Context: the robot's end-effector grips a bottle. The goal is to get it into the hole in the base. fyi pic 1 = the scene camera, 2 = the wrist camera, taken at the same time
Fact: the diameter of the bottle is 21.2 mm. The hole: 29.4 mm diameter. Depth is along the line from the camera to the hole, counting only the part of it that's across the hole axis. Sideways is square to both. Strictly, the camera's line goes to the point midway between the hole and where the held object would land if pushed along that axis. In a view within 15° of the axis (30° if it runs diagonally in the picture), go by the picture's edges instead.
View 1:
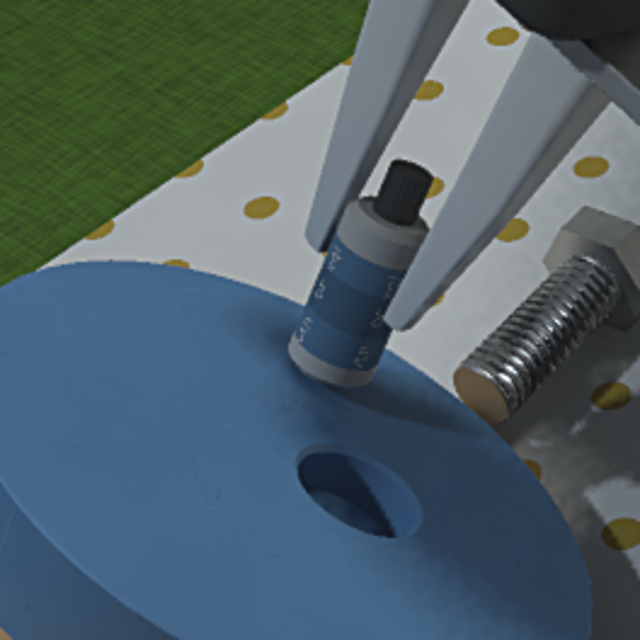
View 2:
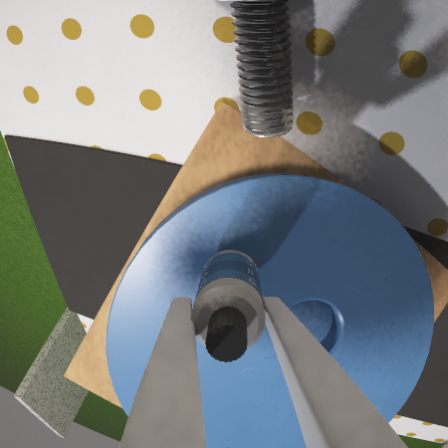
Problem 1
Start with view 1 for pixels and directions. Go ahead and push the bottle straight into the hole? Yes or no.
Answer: No. Swing the bottle's tail end 6° to the right, pivoting on its leading end. Move the bottle 21 mm to the right and 39 mm toward the viewer. Then push it straight in.
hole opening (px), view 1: (359,490)
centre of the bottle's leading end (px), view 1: (327,368)
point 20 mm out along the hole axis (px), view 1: (400,422)
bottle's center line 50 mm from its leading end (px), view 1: (404,190)
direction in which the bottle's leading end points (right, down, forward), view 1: [-0.42, 0.82, 0.38]
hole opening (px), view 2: (309,333)
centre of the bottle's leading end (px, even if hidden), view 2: (230,275)
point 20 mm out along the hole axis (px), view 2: (323,355)
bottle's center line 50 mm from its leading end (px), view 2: (227,334)
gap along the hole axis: 3 mm
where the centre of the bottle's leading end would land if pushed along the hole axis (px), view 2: (230,273)
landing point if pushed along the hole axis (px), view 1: (322,376)
